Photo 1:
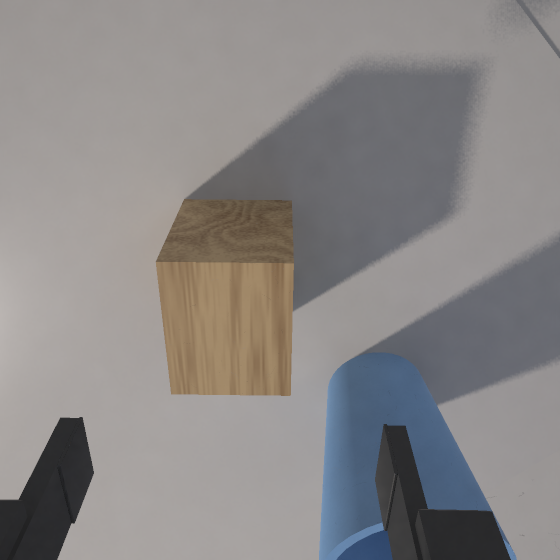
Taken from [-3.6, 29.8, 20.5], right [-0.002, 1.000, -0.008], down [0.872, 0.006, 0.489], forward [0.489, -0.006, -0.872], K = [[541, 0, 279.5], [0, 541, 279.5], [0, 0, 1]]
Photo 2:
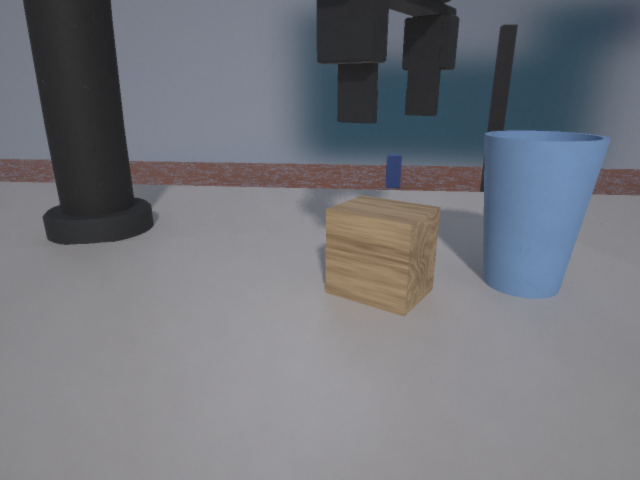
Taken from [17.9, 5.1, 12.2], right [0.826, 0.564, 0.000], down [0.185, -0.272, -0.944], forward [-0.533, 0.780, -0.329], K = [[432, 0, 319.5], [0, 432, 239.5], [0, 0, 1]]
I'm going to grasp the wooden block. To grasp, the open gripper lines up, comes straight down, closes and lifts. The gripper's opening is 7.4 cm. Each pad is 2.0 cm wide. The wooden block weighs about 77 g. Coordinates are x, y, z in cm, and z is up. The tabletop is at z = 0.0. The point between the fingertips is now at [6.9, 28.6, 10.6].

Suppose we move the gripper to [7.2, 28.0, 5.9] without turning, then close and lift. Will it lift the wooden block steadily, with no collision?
No.

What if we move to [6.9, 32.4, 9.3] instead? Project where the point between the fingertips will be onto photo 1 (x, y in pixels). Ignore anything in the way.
[377, 414]

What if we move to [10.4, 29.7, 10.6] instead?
[277, 535]

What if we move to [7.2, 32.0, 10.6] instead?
[368, 457]
